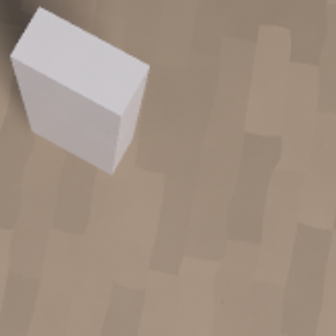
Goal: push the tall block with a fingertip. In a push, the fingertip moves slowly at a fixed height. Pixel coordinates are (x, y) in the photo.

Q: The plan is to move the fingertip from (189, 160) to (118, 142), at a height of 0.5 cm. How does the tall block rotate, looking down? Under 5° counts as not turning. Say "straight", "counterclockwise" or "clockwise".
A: straight
